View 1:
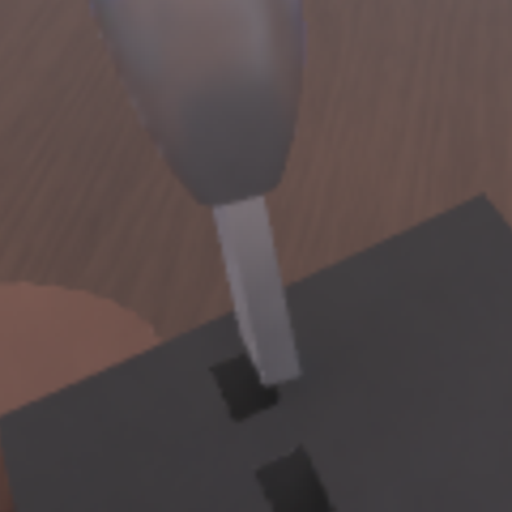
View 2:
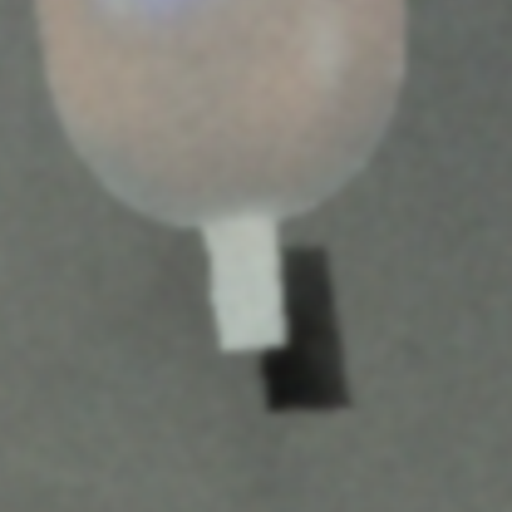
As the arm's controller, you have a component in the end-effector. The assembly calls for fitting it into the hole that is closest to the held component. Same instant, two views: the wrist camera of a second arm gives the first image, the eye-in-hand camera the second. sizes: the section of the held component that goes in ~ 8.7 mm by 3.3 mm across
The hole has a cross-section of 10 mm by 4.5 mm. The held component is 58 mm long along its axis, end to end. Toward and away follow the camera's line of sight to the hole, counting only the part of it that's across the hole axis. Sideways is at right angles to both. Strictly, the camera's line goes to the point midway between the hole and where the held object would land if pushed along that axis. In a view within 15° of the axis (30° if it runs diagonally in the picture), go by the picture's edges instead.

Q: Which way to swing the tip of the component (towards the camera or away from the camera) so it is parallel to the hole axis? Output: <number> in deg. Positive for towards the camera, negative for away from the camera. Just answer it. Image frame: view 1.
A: 0
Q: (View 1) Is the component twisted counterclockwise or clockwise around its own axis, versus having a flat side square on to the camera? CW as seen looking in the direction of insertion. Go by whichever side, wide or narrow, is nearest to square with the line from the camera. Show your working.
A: Across its tip, its midline runs from (254, 362) to (287, 352)
Square to the camera, that would run from (253, 361) to (288, 354)
So it's rolled about 7° counterclockwise
=> Counterclockwise
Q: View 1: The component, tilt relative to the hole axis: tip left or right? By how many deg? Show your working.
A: Tip at (271, 357)
30 mm back along its center line: (204, 50)
If it were straight, that would be at (142, 73)
The difference has a component of 66.2 px right
At about 12.36 px/mm, that's 66.2 / 12.36 = 5.4 mm
Its back end leans asin(5.4 / 30) = 10° that way, so its tip points left
=> Left, 10°
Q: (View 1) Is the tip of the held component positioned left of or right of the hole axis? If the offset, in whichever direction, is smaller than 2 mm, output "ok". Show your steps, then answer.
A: Tip at (271, 357), hole at (244, 383)
Gap along the axis ≈ 2.7 mm
Pushed straight in, it lands at (281, 380)
Its miss has a component of 34.4 px right
Scale that way ≈ 11.27 px/mm
Offset = 34.4 / 11.27 = 3.1 mm
=> Right
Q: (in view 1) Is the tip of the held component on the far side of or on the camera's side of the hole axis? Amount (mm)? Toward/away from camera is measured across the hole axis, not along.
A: Camera's side, 2.0 mm
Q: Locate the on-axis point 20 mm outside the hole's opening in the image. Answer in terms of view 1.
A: (161, 204)
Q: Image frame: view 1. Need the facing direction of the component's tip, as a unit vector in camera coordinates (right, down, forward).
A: [0.20, 0.91, 0.36]
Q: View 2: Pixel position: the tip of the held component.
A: (242, 278)
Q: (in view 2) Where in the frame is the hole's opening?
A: (297, 328)
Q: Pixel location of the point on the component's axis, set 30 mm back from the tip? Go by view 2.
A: (218, 38)
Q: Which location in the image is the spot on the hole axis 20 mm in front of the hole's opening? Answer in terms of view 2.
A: (360, 174)
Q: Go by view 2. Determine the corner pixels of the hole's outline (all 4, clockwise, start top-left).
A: (243, 249), (325, 245), (351, 408), (267, 411)
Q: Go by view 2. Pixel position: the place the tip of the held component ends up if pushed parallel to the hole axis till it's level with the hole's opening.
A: (235, 297)
